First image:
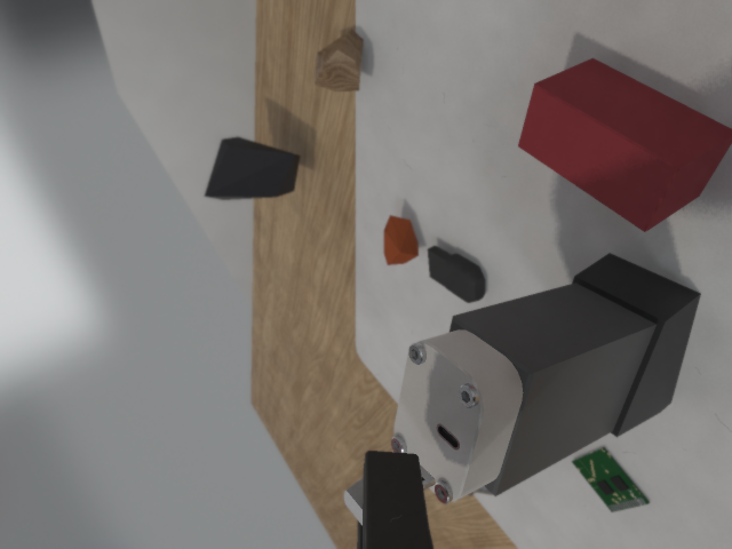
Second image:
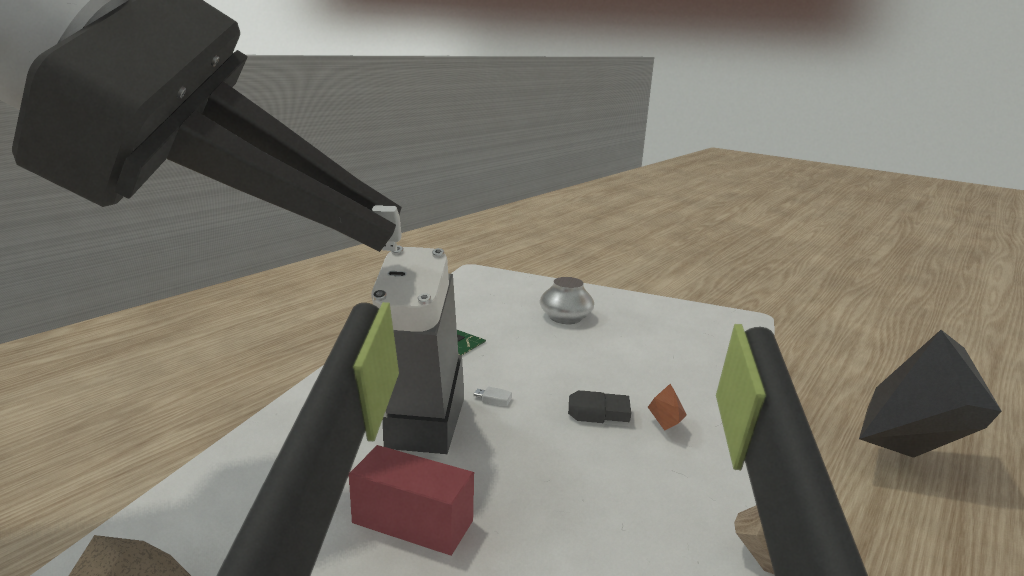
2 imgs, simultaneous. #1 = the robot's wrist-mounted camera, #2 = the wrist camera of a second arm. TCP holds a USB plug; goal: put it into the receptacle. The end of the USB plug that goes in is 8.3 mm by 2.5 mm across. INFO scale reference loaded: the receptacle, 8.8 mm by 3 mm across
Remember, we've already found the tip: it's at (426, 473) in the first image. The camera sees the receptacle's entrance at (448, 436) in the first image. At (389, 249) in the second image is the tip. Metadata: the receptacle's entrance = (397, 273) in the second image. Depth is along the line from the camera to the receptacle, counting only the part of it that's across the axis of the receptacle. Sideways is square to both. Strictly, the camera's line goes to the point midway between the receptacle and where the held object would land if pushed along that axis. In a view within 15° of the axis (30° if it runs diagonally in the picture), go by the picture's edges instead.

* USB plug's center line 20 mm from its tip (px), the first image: (369, 503)
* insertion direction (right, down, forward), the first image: [0.81, -0.15, 0.56]
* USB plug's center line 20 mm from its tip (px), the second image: (385, 216)
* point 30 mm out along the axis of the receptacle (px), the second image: (390, 226)
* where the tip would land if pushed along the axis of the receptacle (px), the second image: (391, 266)
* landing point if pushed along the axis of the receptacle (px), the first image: (453, 460)
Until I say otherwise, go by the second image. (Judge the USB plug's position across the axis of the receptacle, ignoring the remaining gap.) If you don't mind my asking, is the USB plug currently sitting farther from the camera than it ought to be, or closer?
farther
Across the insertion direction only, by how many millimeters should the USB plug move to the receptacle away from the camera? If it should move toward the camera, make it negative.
-6.9 mm
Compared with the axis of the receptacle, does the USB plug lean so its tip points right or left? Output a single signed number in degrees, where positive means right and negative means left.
-1
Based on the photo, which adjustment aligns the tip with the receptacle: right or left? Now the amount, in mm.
right, 2.1 mm
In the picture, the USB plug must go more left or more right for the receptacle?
More right
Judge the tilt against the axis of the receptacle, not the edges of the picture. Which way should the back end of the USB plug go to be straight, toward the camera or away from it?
Toward the camera, by 3°.
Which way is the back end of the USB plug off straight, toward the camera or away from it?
Away from the camera, by 3°.
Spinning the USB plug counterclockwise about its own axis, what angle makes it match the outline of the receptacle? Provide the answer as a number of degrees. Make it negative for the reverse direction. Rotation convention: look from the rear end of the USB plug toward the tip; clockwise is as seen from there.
-3
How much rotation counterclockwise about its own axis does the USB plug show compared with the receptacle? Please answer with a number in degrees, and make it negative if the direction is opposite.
3
